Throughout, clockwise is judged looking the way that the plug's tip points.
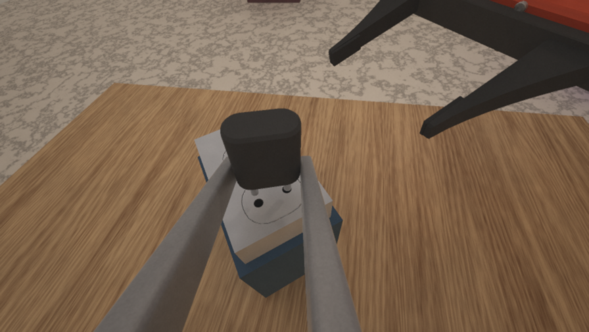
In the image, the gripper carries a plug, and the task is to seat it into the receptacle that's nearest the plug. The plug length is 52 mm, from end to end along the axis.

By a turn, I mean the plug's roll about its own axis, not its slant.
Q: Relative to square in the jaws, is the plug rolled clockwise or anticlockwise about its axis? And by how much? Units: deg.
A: anticlockwise, 9.1 degrees
